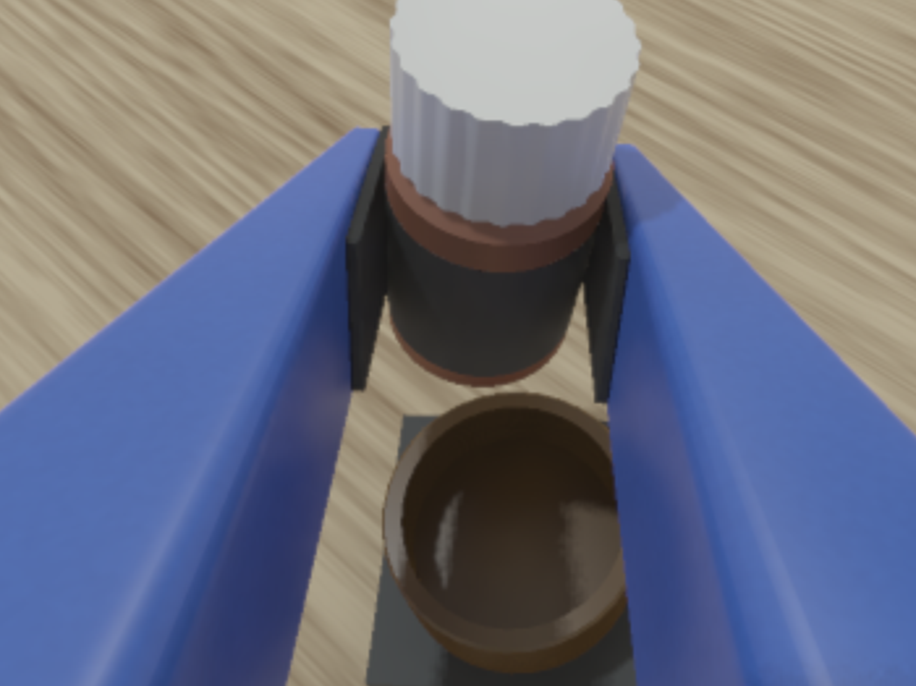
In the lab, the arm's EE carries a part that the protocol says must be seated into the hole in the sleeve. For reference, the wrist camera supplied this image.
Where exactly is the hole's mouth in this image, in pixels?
(512, 510)
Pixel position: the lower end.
(478, 315)
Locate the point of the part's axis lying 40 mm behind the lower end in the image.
(514, 55)
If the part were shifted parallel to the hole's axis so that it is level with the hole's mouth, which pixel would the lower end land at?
(488, 369)
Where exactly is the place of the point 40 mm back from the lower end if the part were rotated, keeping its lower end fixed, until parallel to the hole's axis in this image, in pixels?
(434, 62)
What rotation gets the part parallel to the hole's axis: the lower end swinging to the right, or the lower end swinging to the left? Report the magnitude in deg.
right, 9°
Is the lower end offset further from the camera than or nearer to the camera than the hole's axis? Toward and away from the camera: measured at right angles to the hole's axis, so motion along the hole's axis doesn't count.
further
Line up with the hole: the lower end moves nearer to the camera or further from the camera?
nearer
